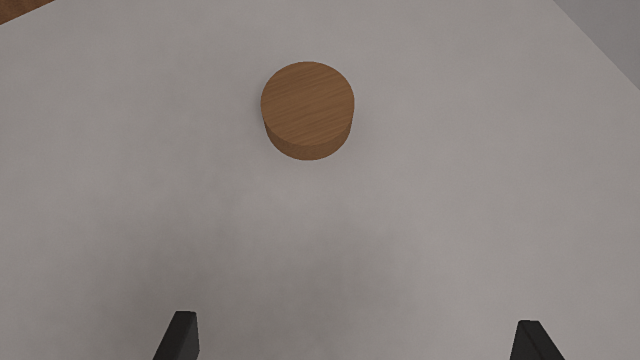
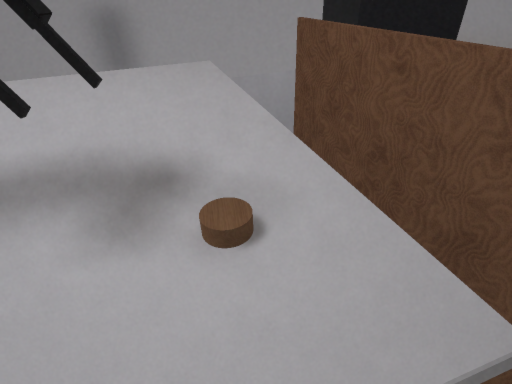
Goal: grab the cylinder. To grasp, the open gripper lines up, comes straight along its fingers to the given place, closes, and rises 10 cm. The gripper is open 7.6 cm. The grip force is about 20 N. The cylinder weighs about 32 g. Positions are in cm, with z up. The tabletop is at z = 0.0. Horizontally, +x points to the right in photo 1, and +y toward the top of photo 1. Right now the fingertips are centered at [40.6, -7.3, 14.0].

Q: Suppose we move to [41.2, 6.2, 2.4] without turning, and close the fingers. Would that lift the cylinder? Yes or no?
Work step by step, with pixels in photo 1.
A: Open fingertips: [276, 87] and [407, 90]
Their height above the table: 2.4 cm
Way in: a finger hits the cylinder at [268, 97].
Answer: No
